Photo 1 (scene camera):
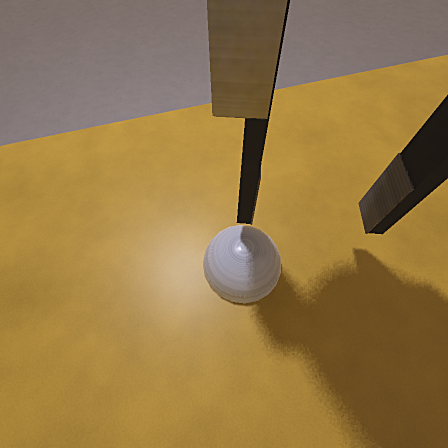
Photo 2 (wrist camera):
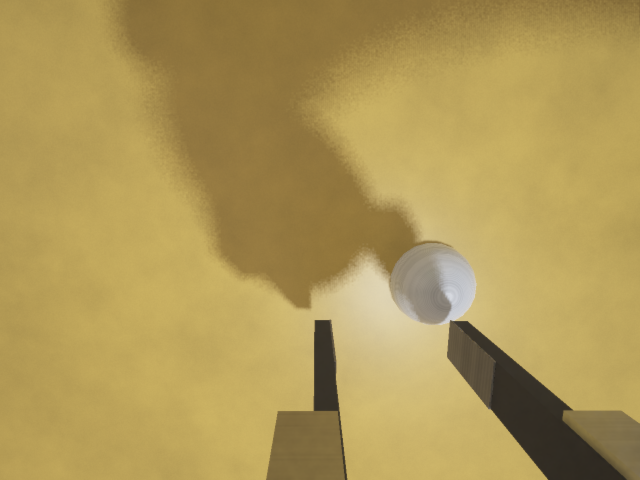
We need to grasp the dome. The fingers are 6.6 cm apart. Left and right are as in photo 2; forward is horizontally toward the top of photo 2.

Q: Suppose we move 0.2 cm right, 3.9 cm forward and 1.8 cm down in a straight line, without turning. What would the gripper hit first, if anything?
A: The dome
